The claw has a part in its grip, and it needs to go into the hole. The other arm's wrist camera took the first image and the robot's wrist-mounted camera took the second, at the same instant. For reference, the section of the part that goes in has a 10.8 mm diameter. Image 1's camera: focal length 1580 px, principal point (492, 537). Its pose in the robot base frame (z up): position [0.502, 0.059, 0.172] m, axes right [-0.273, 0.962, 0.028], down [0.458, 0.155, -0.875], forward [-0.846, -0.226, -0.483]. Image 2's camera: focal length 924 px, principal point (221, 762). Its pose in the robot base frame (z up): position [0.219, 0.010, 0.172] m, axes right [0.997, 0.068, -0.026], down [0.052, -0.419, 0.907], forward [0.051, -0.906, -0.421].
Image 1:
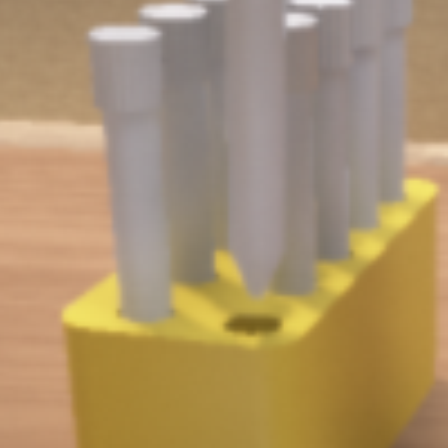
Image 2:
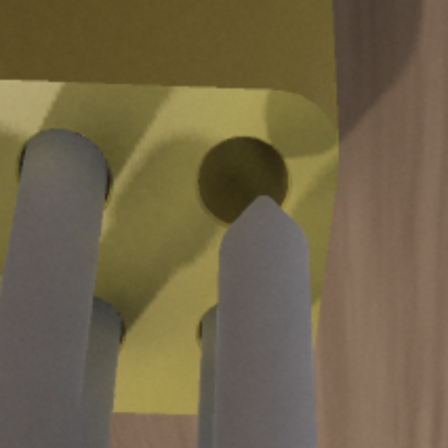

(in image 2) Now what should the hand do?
Tilt the part's rear end 2.6° away from the camera, pivoting on its tip. Move the part 2.6 mm left and 1.9 mm away from the camera. Then guide it straight in.
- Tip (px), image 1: (256, 296)
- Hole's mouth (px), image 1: (253, 323)
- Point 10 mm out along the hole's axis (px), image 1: (251, 276)
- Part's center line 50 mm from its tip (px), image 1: (255, 40)
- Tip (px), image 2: (263, 206)
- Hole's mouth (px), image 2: (243, 185)
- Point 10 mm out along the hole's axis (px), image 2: (241, 236)
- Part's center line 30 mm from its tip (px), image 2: (264, 372)
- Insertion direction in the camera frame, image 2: [0.03, -0.91, 0.42]
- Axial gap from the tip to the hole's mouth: 6.9 mm
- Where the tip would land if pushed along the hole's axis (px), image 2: (263, 170)
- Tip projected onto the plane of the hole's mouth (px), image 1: (258, 328)
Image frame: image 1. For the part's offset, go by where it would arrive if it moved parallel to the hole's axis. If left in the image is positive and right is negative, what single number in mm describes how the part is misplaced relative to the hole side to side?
-0.9 mm
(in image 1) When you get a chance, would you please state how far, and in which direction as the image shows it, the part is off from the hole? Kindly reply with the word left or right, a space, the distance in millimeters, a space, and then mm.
right 0.9 mm
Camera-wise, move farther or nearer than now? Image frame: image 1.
Farther
